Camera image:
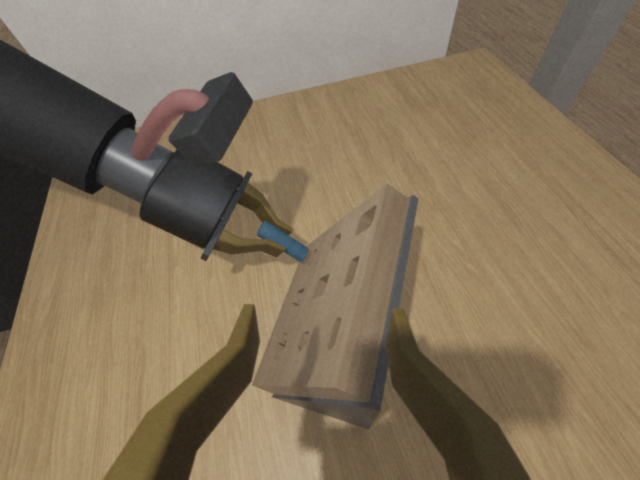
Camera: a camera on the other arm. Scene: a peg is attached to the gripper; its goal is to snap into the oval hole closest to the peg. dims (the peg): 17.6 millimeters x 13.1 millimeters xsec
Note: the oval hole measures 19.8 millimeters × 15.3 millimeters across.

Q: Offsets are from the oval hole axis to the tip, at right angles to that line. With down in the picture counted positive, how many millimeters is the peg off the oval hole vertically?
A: 2.0 mm

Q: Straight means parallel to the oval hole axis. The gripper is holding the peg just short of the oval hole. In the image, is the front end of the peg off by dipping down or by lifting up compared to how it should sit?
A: down

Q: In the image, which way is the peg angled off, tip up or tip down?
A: Tip down
